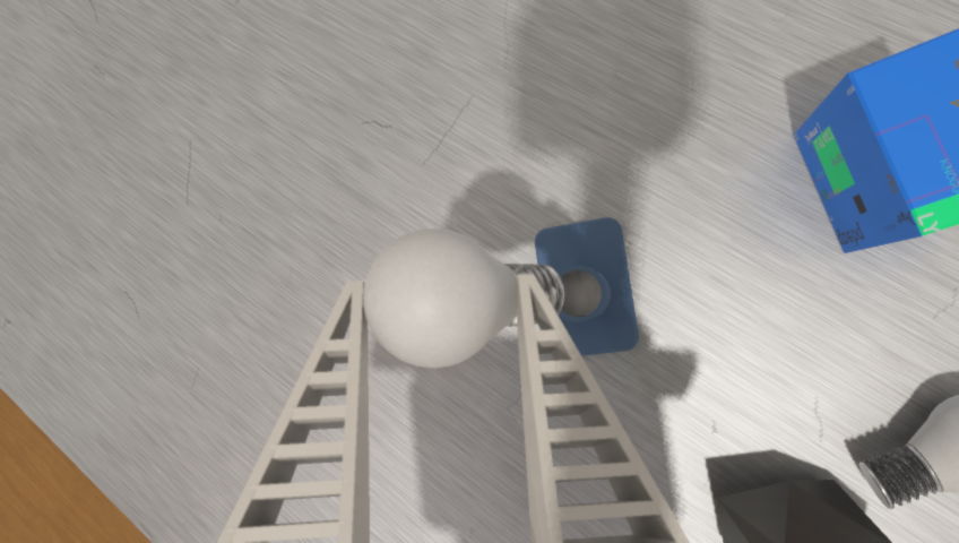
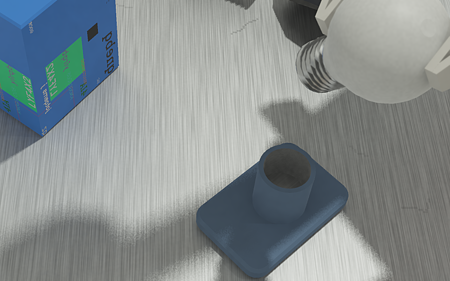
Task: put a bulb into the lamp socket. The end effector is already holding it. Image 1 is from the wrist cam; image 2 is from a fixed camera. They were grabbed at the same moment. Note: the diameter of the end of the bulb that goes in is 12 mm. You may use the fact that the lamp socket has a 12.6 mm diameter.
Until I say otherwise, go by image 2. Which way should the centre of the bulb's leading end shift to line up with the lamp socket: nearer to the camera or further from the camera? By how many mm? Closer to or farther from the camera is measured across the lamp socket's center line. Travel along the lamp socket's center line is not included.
0.7 mm further

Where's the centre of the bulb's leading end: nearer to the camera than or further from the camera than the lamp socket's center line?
nearer

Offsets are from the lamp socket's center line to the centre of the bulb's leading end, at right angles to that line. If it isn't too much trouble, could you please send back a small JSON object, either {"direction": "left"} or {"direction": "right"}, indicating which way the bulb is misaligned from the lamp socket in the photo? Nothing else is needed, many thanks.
{"direction": "right"}

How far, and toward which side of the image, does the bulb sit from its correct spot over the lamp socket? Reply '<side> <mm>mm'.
right 1.1mm

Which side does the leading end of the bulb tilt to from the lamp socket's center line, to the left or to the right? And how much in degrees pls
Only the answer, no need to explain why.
27° left

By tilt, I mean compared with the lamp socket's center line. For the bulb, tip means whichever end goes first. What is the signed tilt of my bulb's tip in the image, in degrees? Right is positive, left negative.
-27°

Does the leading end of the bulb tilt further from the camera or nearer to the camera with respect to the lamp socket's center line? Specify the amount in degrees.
22° further

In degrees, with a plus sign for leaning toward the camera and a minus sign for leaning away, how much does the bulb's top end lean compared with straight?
+22°
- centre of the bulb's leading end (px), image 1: (543, 293)
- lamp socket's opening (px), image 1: (577, 293)
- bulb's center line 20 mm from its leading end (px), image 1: (462, 296)
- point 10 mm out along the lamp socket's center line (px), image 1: (572, 293)
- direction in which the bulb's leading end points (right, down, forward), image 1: [0.78, 0.00, 0.63]
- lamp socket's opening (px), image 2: (287, 168)
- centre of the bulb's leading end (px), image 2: (317, 67)
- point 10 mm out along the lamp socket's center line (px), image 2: (292, 146)
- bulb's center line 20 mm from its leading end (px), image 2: (370, 48)
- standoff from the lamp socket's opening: 42.0 mm
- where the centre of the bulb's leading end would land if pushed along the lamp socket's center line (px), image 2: (290, 171)
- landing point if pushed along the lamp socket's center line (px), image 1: (572, 294)

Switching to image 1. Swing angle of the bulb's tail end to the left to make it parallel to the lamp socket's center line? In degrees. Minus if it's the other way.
-34
